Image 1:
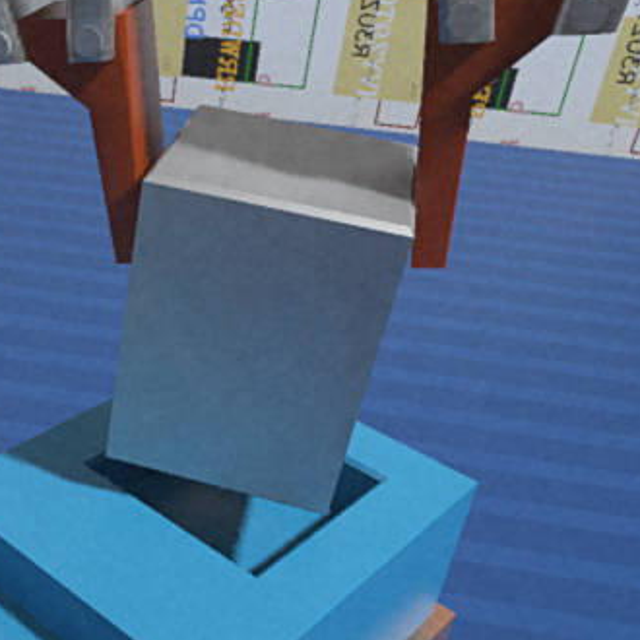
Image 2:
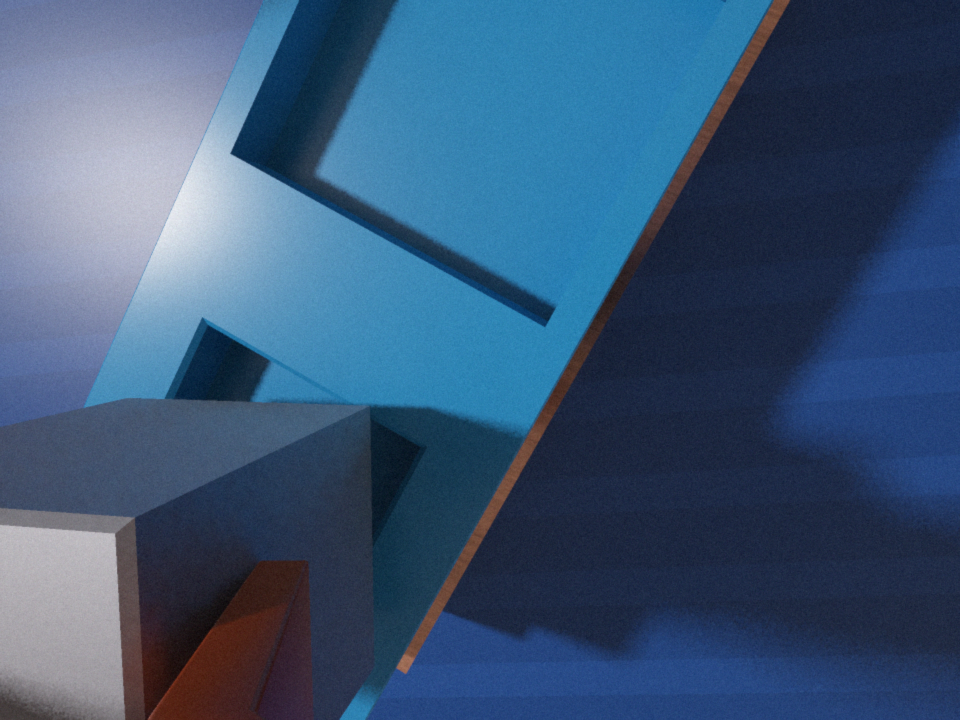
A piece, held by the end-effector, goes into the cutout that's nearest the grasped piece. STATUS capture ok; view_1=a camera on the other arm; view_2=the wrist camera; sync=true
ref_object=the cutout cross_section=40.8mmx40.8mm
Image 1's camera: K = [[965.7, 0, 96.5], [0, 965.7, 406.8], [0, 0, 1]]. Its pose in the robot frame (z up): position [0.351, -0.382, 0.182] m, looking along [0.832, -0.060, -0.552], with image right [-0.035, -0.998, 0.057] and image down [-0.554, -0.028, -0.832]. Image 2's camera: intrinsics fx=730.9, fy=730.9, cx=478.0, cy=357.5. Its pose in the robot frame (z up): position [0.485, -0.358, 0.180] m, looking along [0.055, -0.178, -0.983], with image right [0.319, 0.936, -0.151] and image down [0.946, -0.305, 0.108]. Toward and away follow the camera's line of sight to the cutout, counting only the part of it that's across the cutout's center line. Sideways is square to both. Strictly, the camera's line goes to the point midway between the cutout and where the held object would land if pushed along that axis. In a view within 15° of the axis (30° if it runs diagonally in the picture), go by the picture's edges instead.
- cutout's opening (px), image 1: (236, 470)
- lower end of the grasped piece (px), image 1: (232, 427)
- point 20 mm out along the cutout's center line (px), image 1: (250, 384)
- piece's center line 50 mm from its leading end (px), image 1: (287, 185)
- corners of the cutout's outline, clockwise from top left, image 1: (89, 463), (220, 391), (381, 477), (255, 573)
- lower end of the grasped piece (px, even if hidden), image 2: (252, 527)
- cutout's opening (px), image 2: (257, 491)
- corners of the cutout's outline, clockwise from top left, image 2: (204, 325), (419, 448), (309, 652), (109, 530)
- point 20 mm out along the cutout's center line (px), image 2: (193, 532)
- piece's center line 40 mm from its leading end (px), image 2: (58, 653)
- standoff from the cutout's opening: 7 mm
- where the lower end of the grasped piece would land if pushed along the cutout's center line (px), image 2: (271, 513)
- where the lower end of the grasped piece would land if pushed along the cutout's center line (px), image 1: (227, 457)
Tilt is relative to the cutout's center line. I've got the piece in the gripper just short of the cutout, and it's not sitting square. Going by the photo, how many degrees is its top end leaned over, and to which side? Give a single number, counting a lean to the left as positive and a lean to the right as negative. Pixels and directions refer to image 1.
-3°
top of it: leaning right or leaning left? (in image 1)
right
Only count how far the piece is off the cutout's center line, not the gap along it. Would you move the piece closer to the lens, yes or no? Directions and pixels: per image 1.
Yes
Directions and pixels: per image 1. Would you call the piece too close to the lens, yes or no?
No
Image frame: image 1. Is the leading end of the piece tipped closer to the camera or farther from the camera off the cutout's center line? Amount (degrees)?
farther, 1°
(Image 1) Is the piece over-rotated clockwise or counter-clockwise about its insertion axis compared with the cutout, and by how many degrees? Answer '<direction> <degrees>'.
counter-clockwise 29
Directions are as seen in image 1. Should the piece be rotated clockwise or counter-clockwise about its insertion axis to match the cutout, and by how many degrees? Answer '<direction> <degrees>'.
clockwise 29
